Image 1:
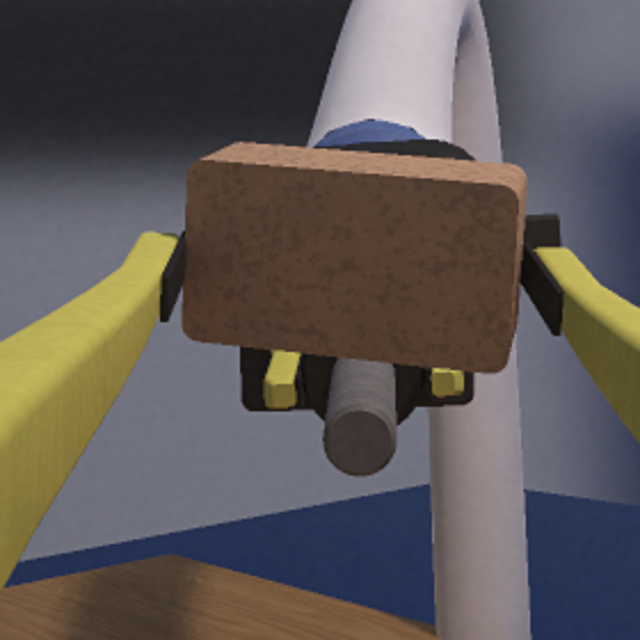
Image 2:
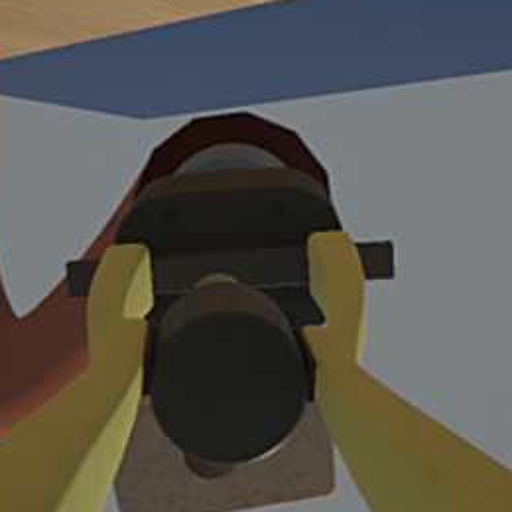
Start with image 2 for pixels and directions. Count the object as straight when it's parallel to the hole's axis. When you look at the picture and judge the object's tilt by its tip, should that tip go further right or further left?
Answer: The tip should go further left.
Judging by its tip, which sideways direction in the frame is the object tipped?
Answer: Right
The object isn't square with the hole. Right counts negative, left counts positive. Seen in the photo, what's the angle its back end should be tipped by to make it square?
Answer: -10°
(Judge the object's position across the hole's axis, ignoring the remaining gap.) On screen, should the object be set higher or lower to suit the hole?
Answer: lower
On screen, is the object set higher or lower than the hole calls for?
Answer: higher
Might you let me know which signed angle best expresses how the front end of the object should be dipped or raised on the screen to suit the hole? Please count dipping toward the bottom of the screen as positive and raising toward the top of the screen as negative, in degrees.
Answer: -3°
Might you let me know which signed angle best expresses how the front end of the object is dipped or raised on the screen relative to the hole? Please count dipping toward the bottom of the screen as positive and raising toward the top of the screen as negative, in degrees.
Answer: +3°
